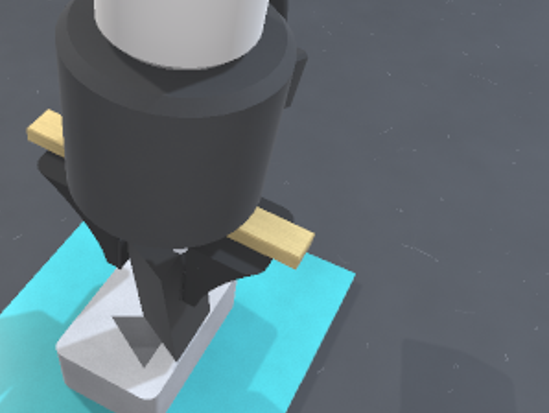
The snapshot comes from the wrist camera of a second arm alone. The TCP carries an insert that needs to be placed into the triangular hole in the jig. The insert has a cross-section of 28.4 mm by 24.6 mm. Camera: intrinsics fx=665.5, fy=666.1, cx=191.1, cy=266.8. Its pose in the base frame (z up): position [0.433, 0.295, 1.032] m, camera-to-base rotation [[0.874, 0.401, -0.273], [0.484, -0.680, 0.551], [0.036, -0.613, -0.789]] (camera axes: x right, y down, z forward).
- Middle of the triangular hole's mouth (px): (145, 333)
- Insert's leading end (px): (176, 329)
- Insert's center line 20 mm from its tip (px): (171, 299)
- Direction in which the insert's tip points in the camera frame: [0.09, 0.65, 0.75]
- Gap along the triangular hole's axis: 3.4 mm
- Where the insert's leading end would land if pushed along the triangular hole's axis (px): (176, 333)
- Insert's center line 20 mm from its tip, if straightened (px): (177, 301)
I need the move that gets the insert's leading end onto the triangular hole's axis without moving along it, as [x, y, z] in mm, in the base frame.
[-11.4, -6.4, 0.0]
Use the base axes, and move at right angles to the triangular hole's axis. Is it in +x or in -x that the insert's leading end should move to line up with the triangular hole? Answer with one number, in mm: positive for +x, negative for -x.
-11.4
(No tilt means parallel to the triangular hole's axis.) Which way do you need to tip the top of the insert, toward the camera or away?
toward
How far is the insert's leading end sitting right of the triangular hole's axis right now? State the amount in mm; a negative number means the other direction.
13.1
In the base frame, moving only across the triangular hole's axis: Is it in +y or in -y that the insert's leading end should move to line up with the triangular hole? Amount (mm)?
6.4 mm -y
